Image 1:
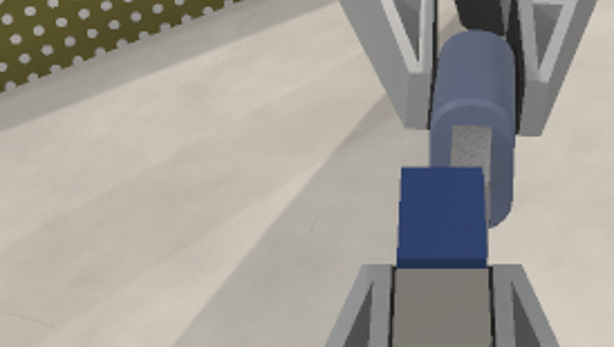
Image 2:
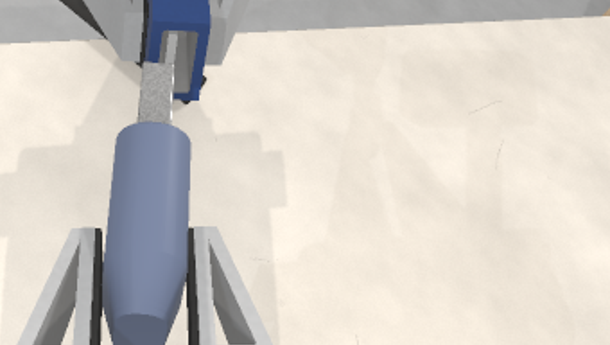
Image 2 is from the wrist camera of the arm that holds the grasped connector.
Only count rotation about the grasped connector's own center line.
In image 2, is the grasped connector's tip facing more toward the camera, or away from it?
away
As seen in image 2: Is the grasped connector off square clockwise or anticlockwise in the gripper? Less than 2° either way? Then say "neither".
clockwise
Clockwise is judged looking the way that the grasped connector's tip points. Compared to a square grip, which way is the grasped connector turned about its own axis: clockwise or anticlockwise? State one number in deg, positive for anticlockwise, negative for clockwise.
-4
